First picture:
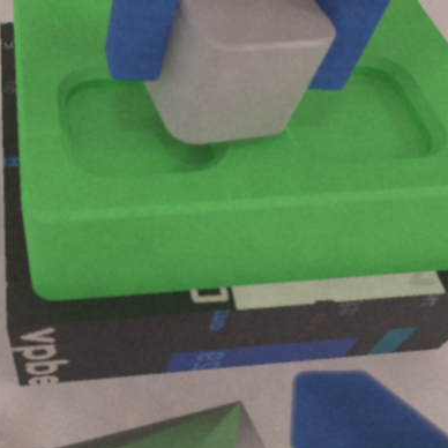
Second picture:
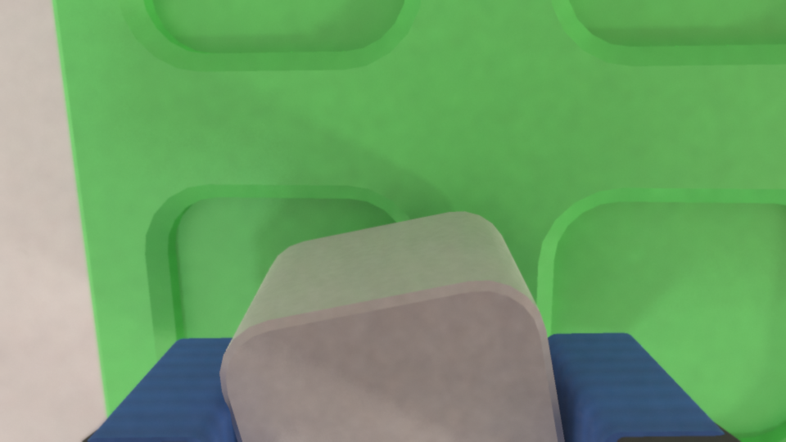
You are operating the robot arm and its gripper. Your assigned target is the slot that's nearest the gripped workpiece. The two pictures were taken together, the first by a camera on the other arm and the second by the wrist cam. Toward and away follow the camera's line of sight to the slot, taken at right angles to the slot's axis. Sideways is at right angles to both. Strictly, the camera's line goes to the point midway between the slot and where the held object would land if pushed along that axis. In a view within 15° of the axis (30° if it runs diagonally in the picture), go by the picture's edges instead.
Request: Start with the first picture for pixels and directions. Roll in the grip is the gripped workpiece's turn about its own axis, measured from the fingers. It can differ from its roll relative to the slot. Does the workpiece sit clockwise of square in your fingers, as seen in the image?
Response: No

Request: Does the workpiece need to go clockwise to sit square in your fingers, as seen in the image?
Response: Yes

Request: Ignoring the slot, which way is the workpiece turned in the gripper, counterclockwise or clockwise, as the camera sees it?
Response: It's turned counterclockwise in the gripper.

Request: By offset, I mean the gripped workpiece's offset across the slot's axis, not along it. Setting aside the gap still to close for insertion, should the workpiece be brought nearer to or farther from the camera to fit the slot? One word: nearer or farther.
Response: nearer

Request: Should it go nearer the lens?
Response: Yes

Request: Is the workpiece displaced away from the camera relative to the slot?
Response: Yes

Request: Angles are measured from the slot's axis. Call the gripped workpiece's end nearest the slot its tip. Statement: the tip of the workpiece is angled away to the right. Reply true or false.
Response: false

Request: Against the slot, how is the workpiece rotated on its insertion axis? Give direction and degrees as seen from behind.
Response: Anticlockwise 11°

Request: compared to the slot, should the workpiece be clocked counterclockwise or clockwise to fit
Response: clockwise

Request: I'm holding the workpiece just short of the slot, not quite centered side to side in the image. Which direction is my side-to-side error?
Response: Rightward.

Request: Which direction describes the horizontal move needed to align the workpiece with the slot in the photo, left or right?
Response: Left

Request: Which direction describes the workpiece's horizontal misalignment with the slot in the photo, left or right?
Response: Right
